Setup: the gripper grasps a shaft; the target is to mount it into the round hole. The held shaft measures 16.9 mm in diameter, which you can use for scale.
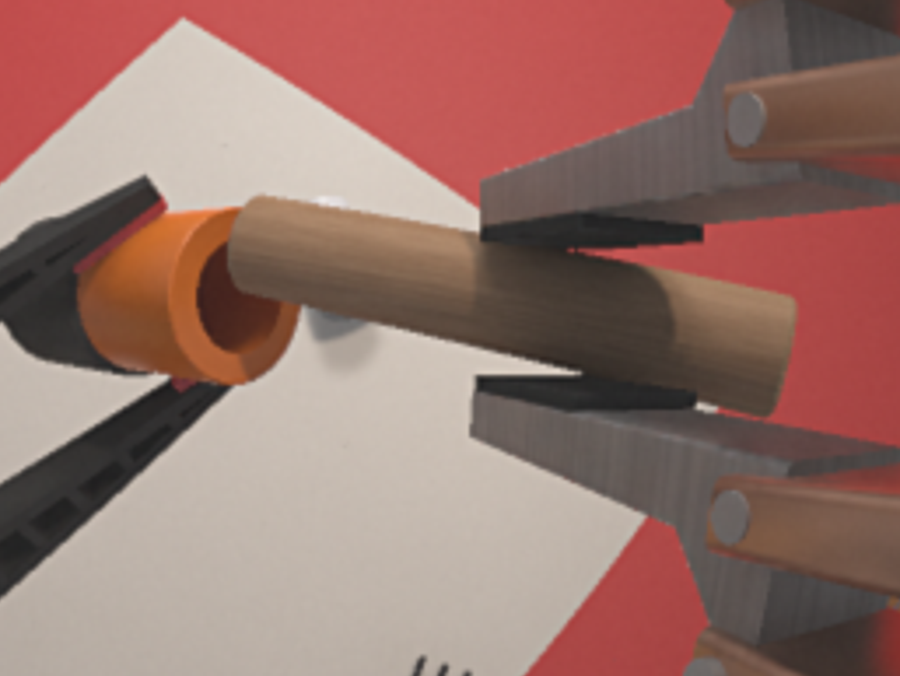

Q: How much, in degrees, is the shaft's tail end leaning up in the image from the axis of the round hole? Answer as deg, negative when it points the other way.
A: -11
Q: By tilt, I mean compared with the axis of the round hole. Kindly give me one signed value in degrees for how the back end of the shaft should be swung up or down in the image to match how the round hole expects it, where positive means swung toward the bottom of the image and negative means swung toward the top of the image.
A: -11°
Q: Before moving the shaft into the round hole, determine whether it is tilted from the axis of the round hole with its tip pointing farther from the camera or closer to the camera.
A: Closer
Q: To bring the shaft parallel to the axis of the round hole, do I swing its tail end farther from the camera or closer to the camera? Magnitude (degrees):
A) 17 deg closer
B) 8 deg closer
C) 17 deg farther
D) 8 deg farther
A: A
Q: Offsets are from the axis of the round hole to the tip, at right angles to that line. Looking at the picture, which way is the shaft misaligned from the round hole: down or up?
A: Up
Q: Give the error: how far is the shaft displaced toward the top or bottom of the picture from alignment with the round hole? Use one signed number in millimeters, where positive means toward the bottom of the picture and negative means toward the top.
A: -9.1 mm
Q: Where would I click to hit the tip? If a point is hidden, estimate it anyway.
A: (252,243)
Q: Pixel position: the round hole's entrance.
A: (241,296)
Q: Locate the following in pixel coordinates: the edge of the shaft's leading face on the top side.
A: (259,198)
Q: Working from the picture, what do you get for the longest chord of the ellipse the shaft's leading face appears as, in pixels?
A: 90 px
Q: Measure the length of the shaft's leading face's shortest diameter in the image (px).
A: 45 px
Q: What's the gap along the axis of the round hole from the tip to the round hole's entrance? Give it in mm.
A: 2.8 mm
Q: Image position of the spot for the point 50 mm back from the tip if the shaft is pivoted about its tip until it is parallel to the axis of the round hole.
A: (509,235)
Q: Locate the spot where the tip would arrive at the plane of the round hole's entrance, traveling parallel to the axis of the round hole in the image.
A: (241,243)
